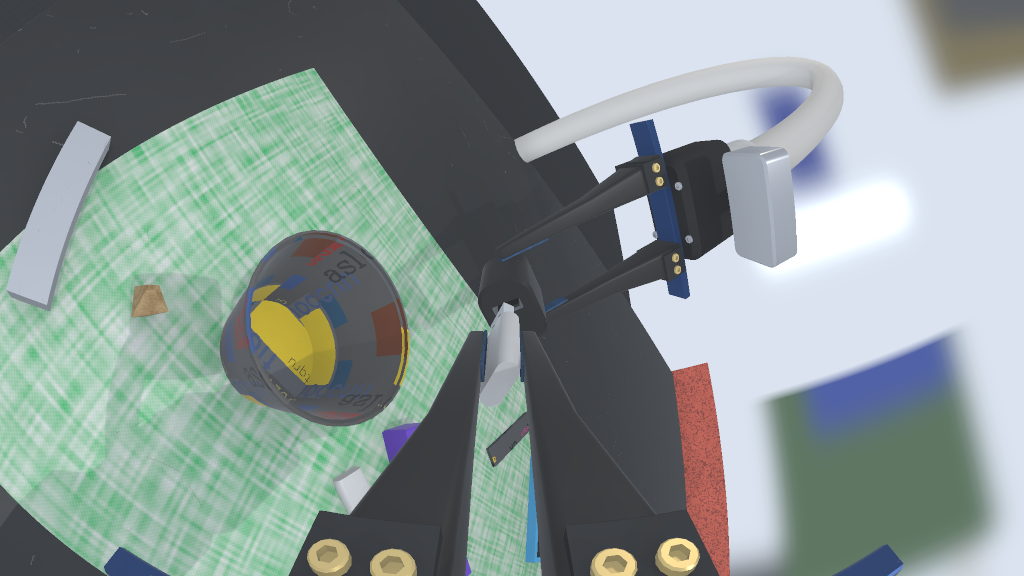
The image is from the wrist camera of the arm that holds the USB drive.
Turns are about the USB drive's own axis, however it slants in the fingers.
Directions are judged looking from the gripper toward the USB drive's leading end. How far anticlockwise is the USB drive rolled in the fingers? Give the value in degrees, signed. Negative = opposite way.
-26
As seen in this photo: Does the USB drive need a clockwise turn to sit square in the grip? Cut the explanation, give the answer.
no
